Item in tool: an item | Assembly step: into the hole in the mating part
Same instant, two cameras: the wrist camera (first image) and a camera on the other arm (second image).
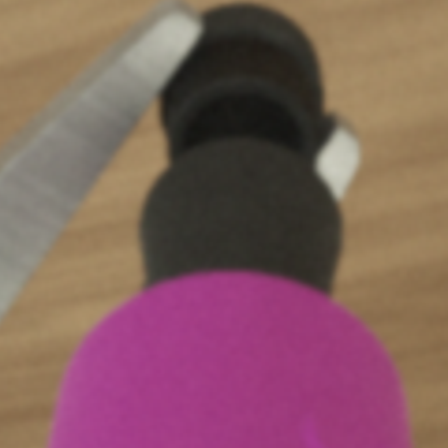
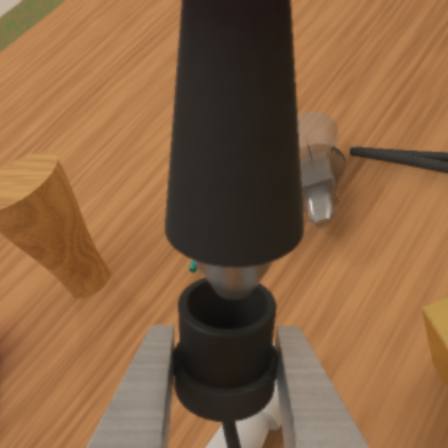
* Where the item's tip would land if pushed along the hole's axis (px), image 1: (242, 167)
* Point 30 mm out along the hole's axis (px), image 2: (232, 161)
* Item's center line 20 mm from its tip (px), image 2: (234, 194)
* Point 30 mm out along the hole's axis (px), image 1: (247, 264)
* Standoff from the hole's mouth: 5 mm
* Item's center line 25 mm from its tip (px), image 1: (239, 280)
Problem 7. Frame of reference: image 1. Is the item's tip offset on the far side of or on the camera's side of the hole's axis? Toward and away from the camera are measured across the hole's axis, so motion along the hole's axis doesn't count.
Far side
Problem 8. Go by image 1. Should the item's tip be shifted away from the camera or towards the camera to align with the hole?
Towards
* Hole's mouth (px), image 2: (227, 302)
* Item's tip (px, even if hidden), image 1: (243, 185)
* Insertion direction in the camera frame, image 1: [-0.01, -0.62, 0.78]
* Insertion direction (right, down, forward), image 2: [-0.04, 0.74, 0.68]
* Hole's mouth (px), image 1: (243, 153)
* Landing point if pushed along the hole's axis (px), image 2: (233, 307)
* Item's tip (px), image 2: (233, 287)
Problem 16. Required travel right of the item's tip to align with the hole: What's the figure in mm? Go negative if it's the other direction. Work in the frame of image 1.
0
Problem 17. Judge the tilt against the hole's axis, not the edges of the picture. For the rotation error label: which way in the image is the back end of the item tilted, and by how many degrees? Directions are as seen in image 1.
Left, 2°
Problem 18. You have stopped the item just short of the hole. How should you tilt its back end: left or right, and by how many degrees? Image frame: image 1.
Right, 2°
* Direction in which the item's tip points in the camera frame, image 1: [0.02, -0.62, 0.78]
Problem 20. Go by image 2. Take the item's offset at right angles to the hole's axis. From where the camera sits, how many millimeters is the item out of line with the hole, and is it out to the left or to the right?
1 mm, to the right
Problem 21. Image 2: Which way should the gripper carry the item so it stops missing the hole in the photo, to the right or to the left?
It should carry it to the left.
